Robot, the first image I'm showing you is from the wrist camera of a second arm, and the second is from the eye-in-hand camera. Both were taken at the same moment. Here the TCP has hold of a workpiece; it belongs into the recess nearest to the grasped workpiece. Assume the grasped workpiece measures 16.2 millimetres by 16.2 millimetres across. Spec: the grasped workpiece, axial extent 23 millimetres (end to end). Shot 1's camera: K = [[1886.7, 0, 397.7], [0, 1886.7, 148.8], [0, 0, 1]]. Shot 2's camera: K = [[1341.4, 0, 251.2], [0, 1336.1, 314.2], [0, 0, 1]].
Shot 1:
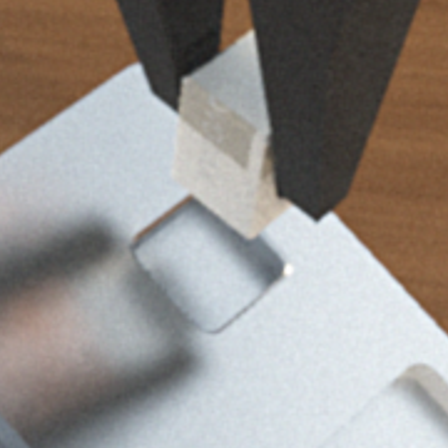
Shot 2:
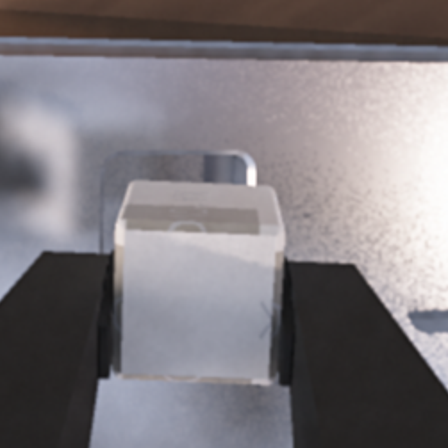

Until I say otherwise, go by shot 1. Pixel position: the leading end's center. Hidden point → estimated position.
(246, 182)
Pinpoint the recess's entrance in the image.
(212, 256)
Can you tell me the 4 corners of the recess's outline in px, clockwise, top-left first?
(128, 245), (213, 180), (292, 266), (210, 335)
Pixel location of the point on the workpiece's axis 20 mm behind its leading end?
(261, 92)
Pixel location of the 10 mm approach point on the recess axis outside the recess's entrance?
(230, 229)
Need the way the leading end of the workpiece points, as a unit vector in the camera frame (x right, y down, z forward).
[-0.17, 0.64, 0.75]
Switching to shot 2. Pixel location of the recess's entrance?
(177, 228)
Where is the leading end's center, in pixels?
(199, 252)
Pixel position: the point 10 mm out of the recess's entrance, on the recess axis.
(198, 248)
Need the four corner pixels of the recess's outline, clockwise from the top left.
(106, 156), (251, 155), (243, 296), (103, 301)
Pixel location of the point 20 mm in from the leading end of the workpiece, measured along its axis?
(197, 298)
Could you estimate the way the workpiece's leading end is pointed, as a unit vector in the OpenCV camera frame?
[-0.03, -0.27, 0.96]
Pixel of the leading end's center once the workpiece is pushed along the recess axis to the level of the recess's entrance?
(157, 213)
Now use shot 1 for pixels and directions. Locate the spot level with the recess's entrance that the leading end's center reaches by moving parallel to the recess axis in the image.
(209, 237)
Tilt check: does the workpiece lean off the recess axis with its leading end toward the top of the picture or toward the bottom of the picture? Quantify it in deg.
down, 12 deg
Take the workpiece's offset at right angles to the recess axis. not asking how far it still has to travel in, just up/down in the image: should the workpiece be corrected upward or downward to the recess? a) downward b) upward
a
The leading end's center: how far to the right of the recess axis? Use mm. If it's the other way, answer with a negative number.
-0.5
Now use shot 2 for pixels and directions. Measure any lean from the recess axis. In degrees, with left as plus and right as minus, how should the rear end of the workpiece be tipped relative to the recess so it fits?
-16°
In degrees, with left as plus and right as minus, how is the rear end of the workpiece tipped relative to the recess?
+16°
